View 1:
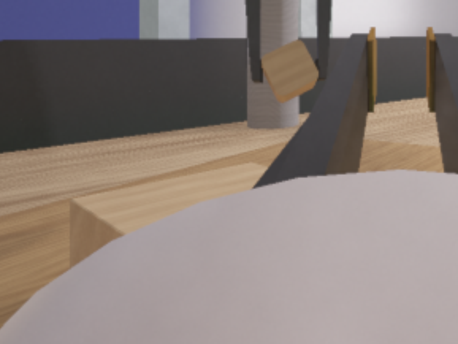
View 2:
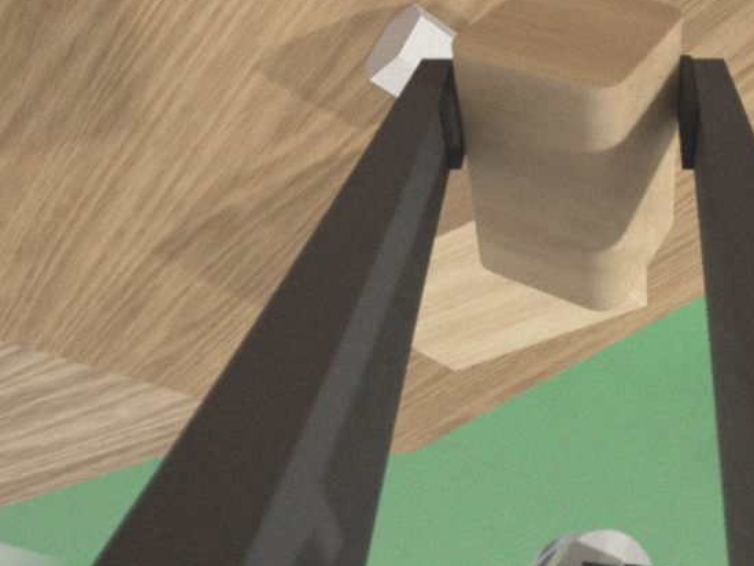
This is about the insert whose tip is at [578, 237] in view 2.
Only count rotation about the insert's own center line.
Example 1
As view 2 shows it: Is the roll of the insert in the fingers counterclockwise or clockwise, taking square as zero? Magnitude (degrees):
26° clockwise
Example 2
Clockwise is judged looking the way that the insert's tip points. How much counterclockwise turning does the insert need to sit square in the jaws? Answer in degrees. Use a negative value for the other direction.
26
